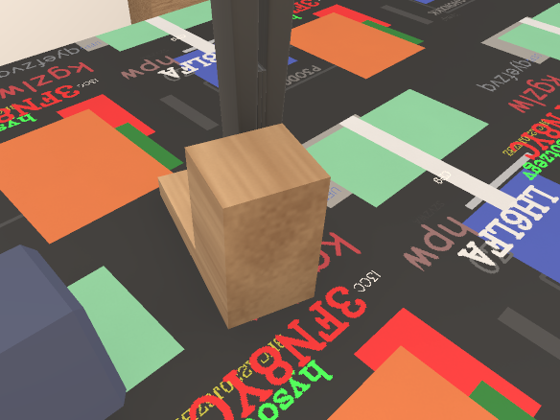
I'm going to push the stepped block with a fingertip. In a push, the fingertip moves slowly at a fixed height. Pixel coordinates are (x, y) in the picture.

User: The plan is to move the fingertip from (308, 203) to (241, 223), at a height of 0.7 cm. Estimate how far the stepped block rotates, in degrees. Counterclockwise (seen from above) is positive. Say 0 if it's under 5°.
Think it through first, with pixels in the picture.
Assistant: In the picture, it goes mostly left.
The center of mass is at (244, 223). Projected to the push's height, it's at (245, 253).
The push's line passes above the center of mass.
Pushing left, above the center of mass, turns it counterclockwise.
Answer: 26
